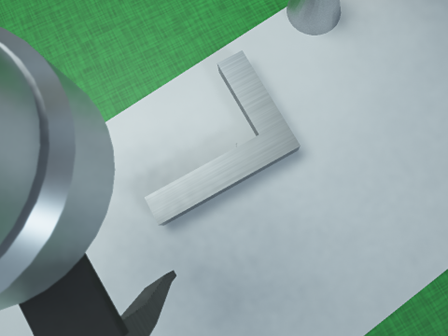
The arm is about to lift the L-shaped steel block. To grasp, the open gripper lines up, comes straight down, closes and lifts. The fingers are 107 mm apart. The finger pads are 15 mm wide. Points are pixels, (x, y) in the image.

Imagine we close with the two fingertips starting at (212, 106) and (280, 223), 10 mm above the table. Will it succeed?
Yes.
